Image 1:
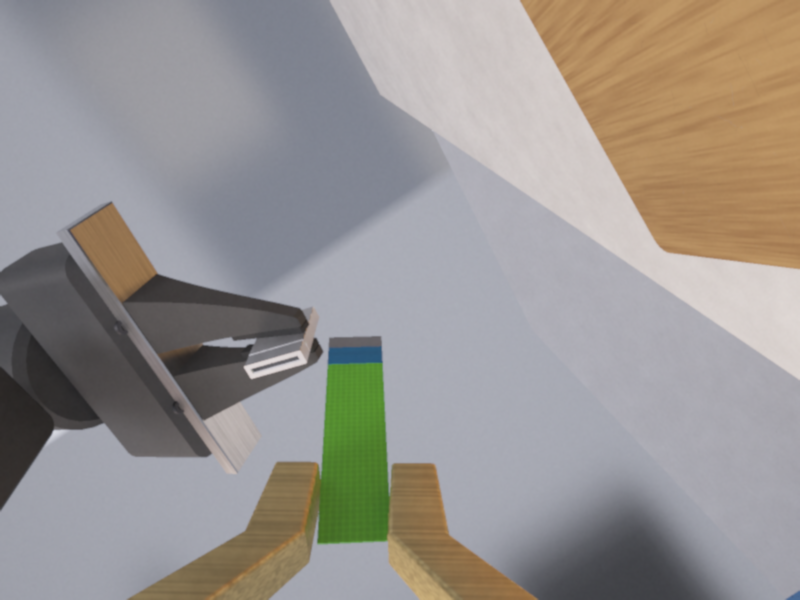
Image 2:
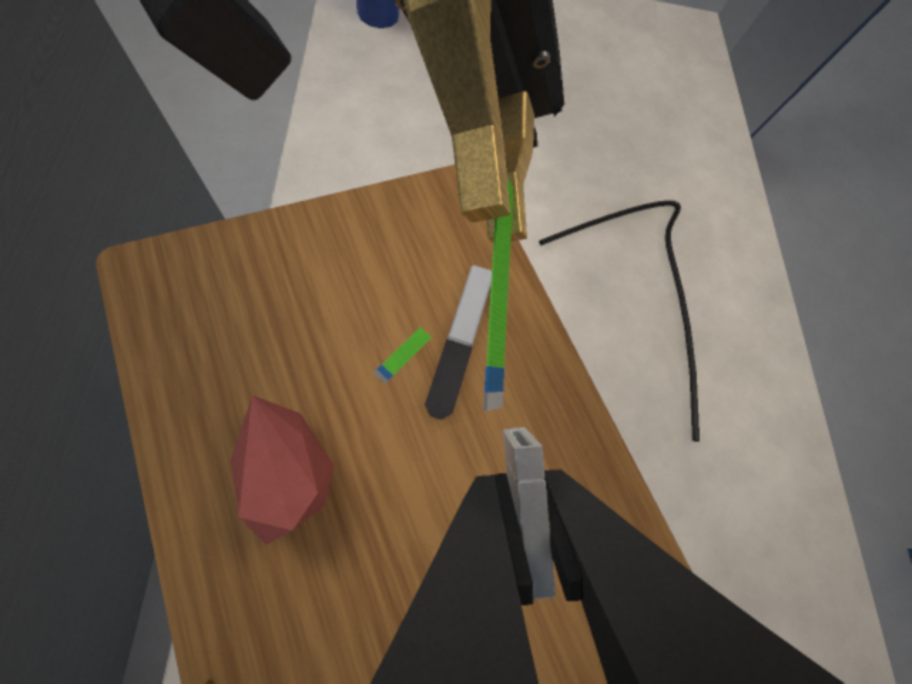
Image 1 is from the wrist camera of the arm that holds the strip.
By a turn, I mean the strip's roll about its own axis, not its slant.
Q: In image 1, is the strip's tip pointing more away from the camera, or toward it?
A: away
